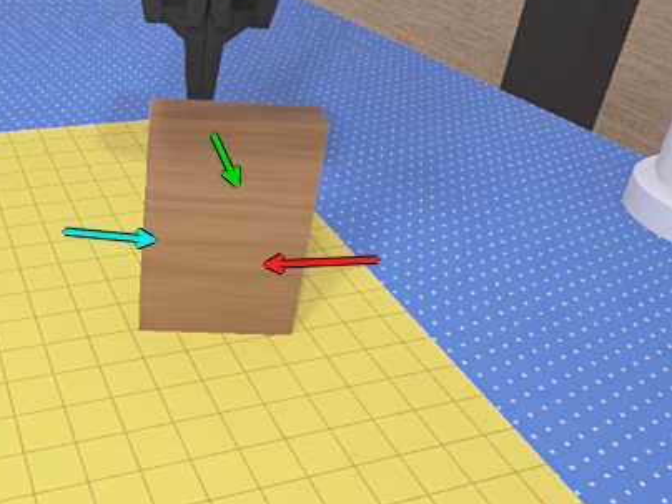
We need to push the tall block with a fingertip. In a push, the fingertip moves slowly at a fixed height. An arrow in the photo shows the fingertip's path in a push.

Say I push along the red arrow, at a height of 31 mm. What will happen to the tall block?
It slides along with almost no turn.
